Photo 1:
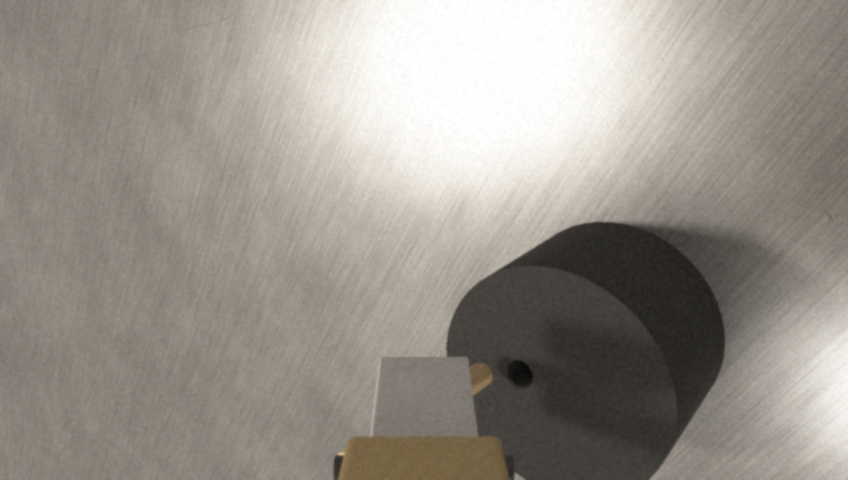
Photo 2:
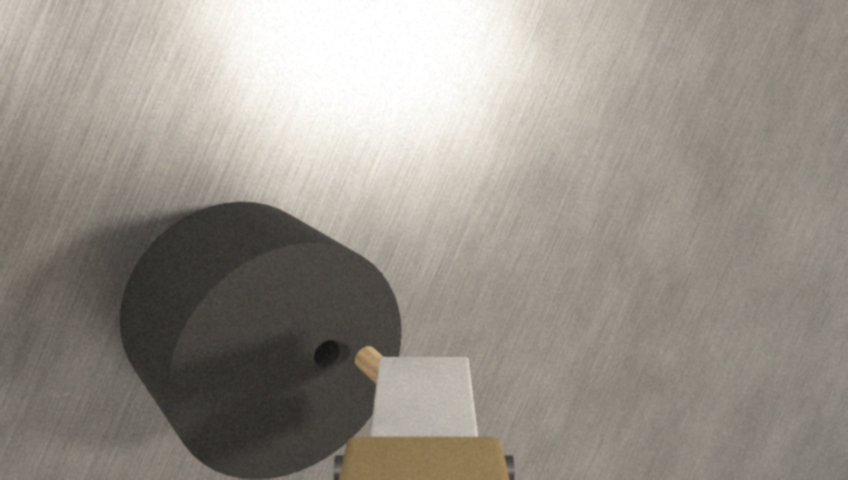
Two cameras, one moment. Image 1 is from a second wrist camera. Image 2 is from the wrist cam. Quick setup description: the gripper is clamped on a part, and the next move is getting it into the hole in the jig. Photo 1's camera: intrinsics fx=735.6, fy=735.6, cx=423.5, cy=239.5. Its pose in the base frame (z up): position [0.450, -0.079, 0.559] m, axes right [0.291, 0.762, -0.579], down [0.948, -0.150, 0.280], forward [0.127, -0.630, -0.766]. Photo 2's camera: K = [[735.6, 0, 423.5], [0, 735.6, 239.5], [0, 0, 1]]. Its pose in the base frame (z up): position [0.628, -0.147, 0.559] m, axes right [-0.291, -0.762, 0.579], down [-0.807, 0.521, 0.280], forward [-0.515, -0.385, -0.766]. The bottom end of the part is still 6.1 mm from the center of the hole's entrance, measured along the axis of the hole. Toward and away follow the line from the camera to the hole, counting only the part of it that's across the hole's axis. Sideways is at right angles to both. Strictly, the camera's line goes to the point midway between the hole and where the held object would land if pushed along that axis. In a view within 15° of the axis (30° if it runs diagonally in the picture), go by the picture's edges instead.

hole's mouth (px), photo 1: (519, 374)
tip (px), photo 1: (482, 374)
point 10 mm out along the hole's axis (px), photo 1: (499, 391)
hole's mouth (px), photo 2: (327, 354)
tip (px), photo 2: (365, 357)
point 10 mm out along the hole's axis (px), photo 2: (347, 371)
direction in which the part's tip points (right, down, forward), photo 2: [-0.58, -0.35, 0.74]
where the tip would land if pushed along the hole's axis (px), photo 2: (353, 347)
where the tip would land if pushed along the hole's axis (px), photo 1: (494, 364)

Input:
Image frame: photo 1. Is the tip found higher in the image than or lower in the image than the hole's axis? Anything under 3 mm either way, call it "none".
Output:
higher

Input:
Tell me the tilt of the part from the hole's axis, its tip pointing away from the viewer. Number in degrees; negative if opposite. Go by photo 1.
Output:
3

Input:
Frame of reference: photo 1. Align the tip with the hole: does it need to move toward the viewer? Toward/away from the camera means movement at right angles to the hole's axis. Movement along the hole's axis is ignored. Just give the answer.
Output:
yes

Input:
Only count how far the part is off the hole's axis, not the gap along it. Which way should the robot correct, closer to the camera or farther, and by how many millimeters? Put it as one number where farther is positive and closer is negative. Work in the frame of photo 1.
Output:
-4.5 mm
